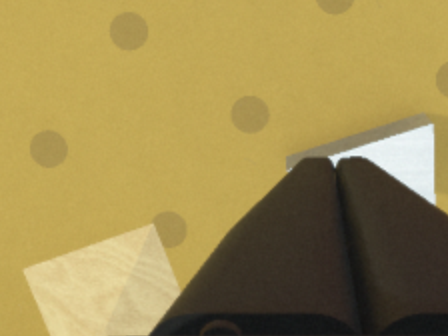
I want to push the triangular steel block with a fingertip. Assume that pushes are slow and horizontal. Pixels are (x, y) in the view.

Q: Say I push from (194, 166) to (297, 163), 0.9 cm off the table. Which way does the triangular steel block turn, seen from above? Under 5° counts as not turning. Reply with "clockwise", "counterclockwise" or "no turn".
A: no turn
